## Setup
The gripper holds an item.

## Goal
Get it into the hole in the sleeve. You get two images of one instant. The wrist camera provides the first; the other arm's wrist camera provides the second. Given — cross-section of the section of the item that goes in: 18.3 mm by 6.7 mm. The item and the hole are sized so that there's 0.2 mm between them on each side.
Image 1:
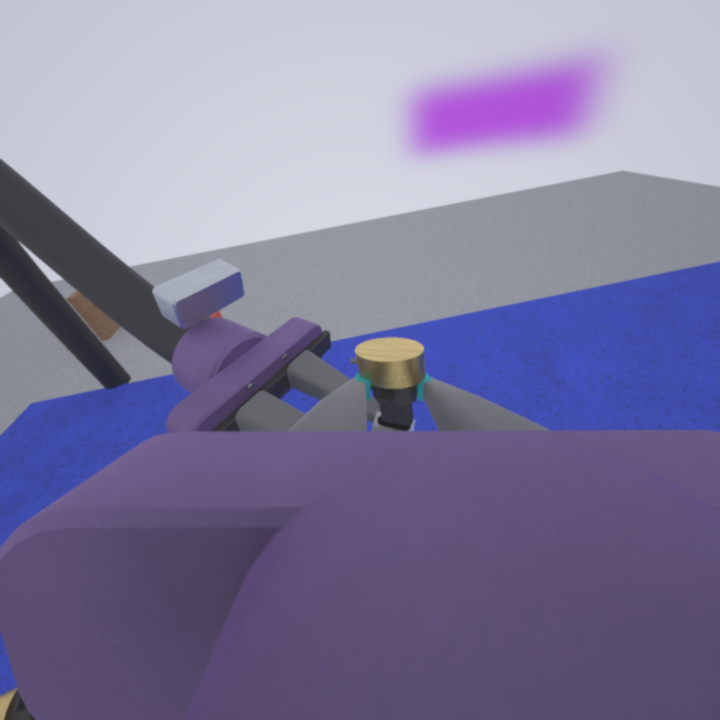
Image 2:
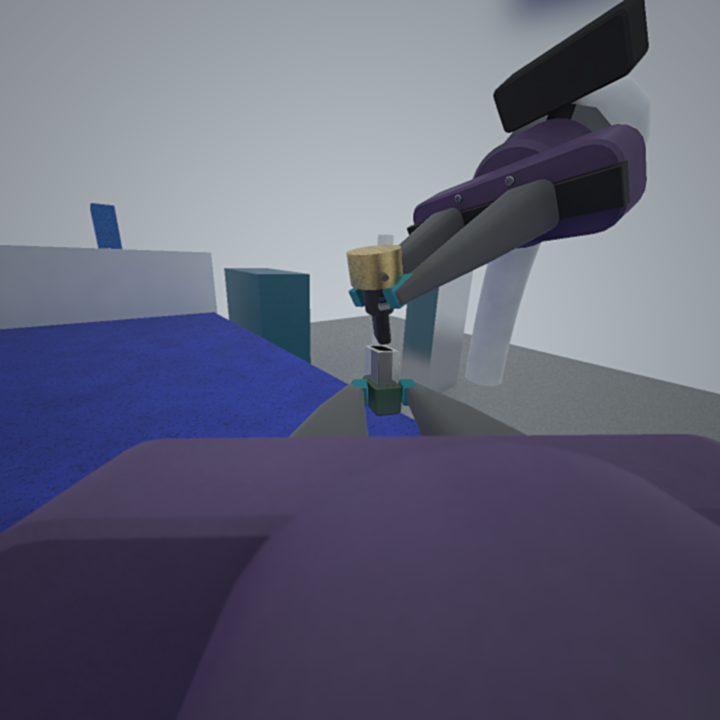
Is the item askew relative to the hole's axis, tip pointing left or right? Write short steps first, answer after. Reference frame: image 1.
Tip at (397, 419)
30 mm back along its center line: (391, 373)
If it were straight, that would be at (401, 382)
The difference has a component of 11.3 px left
At about 2.04 px/mm, that's 11.3 / 2.04 = 5.5 mm
Its back end leans asin(5.5 / 30) = 11° that way, so its tip points right
So: right

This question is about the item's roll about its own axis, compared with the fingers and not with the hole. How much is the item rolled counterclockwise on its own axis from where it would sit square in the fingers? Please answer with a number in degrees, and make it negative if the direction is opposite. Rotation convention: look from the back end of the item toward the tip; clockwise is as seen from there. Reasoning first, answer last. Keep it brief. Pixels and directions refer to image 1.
Across its tip, its midline runs from (382, 417) to (412, 422)
Square in the fingers, that would run from (381, 421) to (412, 418)
So it's rolled about 25° clockwise
So: -25

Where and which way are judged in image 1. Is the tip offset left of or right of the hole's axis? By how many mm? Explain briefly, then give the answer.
Tip at (397, 419), hole at (394, 422)
Gap along the axis ≈ 4.8 mm
Pushed straight in, it lands at (396, 425)
Its miss has a component of 3.0 px right
Scale that way ≈ 1.8 px/mm
Offset = 3.0 / 1.8 = 1.7 mm
So: right, 1.7 mm

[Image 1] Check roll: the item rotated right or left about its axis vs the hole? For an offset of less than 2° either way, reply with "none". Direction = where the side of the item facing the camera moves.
left

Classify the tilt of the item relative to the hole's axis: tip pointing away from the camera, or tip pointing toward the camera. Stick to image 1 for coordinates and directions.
toward

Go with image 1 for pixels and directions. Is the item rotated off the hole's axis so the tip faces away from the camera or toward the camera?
toward
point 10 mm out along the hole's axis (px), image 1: (395, 411)
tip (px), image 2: (382, 338)
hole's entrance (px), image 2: (381, 348)
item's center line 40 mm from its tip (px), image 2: (373, 258)
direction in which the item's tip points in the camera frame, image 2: [0.13, 0.90, 0.41]
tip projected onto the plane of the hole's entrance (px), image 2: (382, 347)
